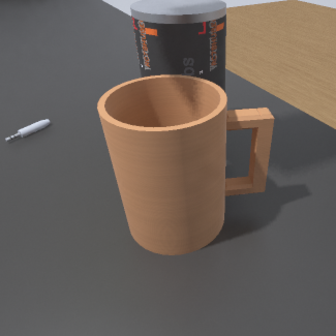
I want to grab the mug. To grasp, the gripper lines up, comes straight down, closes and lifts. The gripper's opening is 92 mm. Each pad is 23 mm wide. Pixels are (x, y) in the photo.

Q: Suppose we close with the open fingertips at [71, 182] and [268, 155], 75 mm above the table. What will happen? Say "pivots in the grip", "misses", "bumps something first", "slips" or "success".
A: slips
